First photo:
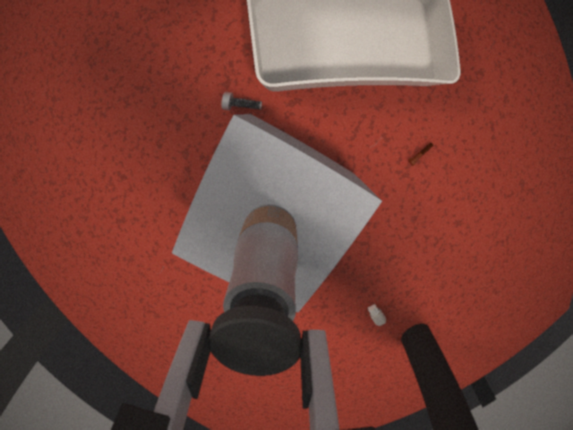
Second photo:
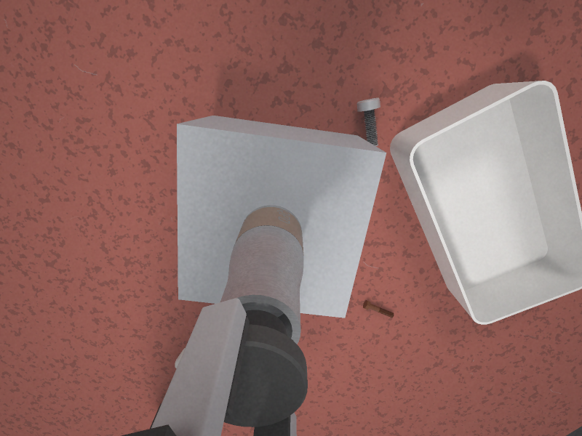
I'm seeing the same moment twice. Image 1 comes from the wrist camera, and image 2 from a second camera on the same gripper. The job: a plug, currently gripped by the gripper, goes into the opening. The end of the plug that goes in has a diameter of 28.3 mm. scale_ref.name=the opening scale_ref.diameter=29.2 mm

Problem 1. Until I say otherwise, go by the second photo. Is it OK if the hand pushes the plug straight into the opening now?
Yes. It's lined up and straight, so guide it straight in.
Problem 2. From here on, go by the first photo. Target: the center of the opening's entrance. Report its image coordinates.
[259, 311]
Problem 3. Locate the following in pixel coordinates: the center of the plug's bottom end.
[258, 313]
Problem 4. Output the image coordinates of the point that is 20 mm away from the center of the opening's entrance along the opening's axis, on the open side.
[255, 341]
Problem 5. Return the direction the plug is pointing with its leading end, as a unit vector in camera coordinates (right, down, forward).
[0.00, -0.38, 0.93]
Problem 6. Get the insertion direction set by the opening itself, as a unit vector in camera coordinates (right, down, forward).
[0.00, -0.37, 0.93]
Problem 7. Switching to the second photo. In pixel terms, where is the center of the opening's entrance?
[256, 331]
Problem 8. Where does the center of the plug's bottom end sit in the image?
[256, 334]
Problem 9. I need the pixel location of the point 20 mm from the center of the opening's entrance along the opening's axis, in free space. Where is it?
[250, 372]
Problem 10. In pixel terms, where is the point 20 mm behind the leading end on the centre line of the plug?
[249, 377]
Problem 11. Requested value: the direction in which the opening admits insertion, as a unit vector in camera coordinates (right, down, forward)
[0.00, -0.37, 0.93]
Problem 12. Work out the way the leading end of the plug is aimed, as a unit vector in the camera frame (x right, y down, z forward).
[0.01, -0.38, 0.93]
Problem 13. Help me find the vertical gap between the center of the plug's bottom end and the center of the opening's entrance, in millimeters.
2 mm
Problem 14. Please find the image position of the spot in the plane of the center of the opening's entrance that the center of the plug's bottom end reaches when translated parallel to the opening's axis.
[256, 331]
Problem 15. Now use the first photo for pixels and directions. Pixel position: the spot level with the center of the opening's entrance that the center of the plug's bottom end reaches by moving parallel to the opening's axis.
[259, 311]
